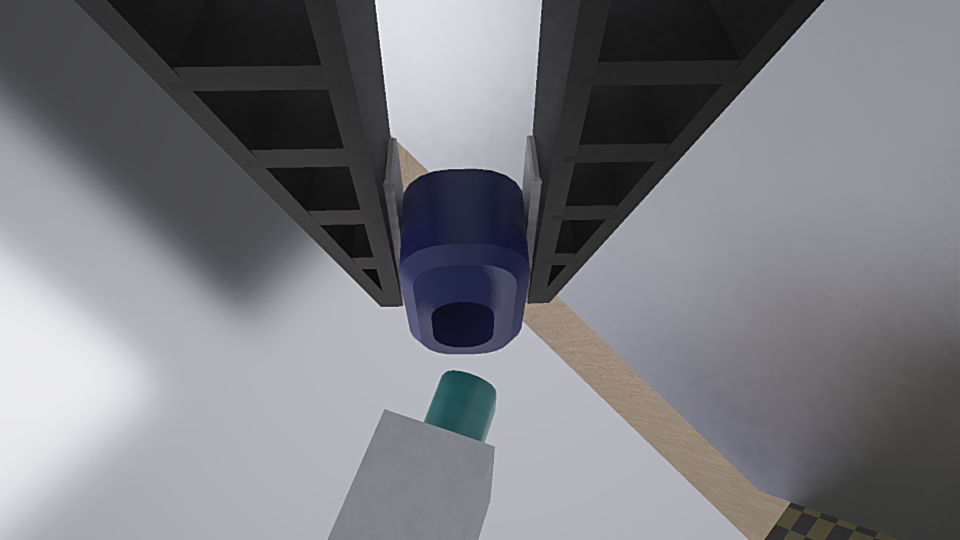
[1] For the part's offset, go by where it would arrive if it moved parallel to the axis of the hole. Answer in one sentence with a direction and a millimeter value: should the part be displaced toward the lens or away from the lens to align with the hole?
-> It should be displaced 6.1 mm toward the lens.
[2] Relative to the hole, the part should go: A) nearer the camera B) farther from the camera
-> A
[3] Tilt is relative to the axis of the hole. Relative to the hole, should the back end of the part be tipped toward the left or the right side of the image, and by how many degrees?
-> Toward the right side, 20 degrees
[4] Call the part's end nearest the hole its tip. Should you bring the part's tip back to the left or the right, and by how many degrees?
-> The left, 20°
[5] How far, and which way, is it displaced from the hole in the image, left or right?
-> 0.9 mm right
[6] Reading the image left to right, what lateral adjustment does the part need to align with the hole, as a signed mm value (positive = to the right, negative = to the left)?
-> -0.9 mm
